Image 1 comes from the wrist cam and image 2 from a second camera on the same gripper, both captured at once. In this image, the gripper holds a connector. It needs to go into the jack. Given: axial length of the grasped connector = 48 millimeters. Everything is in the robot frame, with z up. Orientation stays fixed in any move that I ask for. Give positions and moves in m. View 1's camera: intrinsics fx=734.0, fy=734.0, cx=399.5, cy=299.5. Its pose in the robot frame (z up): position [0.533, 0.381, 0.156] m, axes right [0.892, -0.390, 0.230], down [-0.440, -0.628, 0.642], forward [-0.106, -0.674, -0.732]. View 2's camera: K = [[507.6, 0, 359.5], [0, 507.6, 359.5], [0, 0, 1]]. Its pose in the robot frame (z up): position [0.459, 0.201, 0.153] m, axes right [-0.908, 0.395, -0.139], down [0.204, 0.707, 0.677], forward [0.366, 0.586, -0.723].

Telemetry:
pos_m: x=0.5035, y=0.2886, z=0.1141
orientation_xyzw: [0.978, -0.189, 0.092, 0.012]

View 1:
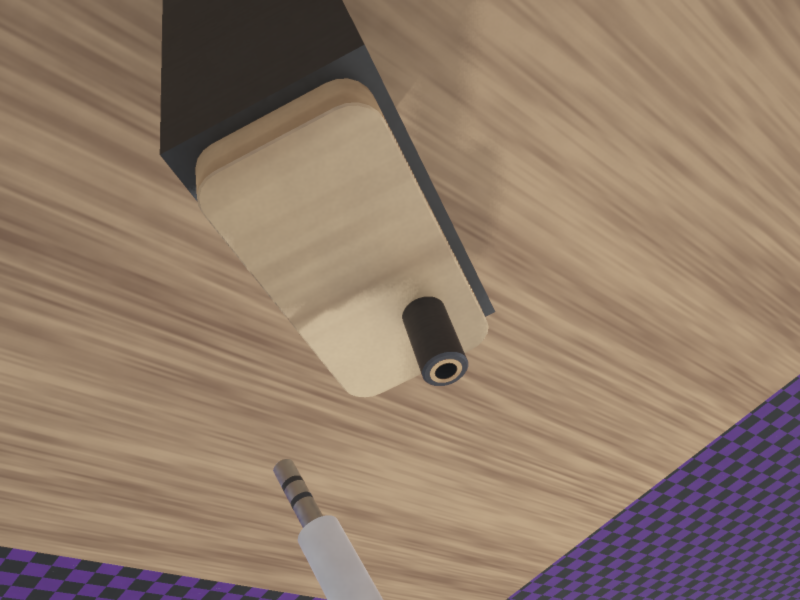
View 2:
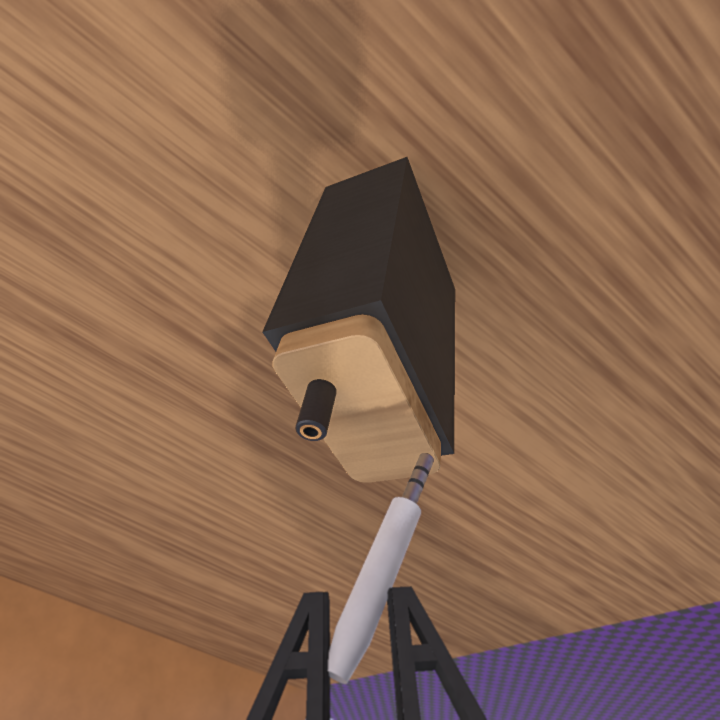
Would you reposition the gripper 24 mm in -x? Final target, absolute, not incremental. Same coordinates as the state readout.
x=0.4795, y=0.2886, z=0.1141

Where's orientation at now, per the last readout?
[0.978, -0.189, 0.092, 0.012]

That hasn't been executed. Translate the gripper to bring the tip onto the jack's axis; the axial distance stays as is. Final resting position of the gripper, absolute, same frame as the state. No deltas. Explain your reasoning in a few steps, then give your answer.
Now at x=0.5035, y=0.2886, z=0.1141
Move by x=0.0296, y=-0.0061, z=0.0000
x: 0.5035 + 0.0296 = 0.5331
y: 0.2886 - 0.0061 = 0.2825
z: 0.1141 + 0.0000 = 0.1141
Final answer: x=0.5331, y=0.2825, z=0.1141
